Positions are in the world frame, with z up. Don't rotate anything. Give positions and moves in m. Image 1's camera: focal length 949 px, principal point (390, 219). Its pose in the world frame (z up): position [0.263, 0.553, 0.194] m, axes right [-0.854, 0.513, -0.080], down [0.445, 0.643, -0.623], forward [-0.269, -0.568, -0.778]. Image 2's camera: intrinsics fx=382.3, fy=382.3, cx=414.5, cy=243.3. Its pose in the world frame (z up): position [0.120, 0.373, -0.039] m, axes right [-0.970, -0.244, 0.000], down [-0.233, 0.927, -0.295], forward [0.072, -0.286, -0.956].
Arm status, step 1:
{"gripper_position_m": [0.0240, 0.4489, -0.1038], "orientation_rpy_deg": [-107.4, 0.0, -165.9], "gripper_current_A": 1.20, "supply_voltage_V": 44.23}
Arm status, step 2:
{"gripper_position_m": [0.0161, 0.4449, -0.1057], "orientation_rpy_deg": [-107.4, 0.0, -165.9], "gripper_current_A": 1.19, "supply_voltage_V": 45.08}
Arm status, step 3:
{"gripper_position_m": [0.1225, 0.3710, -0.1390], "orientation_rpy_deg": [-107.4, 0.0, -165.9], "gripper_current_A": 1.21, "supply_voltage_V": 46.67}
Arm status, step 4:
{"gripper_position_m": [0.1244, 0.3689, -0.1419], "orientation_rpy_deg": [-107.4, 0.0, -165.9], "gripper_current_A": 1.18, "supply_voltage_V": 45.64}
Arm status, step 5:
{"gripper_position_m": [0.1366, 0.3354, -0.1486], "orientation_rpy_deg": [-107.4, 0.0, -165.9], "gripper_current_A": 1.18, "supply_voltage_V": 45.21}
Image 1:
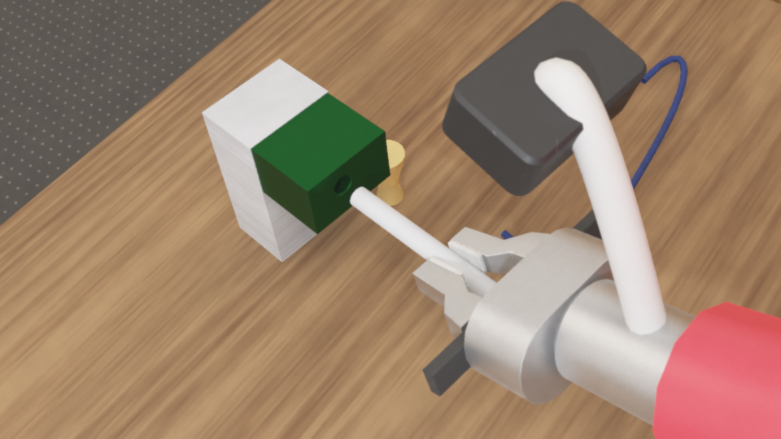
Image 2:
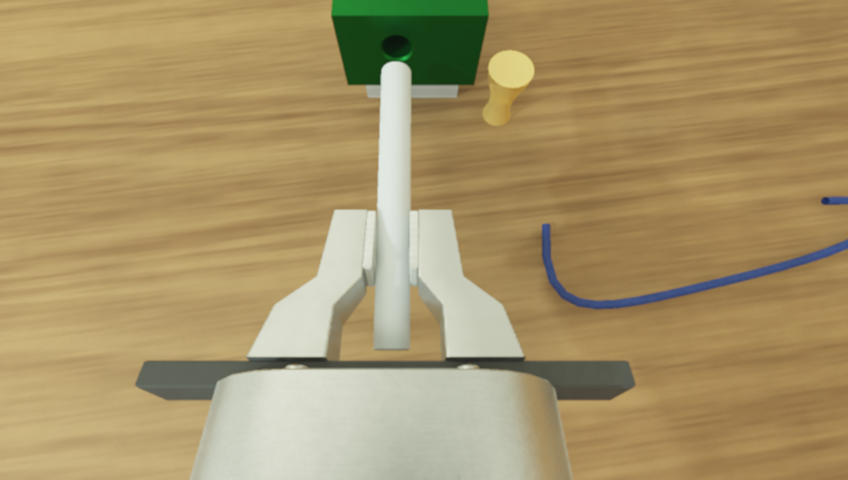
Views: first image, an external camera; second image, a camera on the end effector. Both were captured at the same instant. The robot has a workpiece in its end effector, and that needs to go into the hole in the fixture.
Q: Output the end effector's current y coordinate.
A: 0.3354

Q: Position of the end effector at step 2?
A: [0.0161, 0.4449, -0.1057]

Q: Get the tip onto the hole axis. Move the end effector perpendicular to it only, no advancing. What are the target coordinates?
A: [0.1366, 0.3354, -0.1485]

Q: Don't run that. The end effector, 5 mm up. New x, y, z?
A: [0.1366, 0.3354, -0.1436]
